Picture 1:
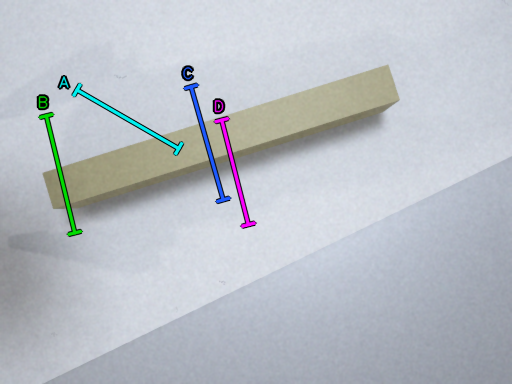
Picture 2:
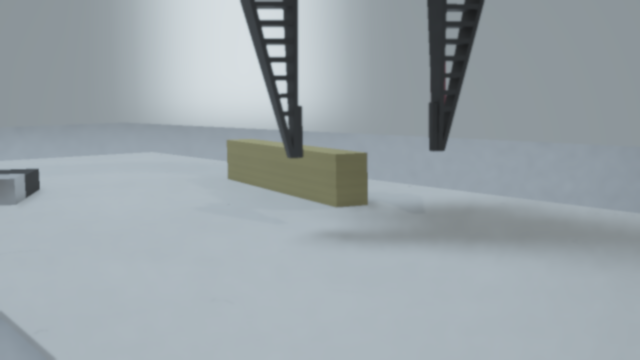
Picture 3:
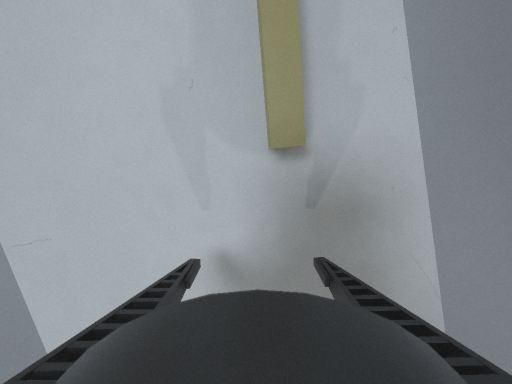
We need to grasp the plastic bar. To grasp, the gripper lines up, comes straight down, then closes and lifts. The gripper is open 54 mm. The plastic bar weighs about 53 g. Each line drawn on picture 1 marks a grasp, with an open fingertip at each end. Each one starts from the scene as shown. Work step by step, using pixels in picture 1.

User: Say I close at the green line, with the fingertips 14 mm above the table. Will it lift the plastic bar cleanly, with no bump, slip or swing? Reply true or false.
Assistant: Open fingertips: (46, 115) and (74, 232)
Way in: clear.
The fingers overlap it by 10 mm from their tips.
Width at the pads: 16 mm
Once gripped, the pads press on it head-on.
Weight: about 53 g
Center of mass: (223, 140), 74 mm horizontally from the middle of where it's gripped
The pads can hold that.
Answer: true

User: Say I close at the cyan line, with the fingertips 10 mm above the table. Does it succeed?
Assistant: Open fingertips: (77, 89) and (178, 148)
Way in: a finger hits the plastic bar at (174, 149).
Answer: No.
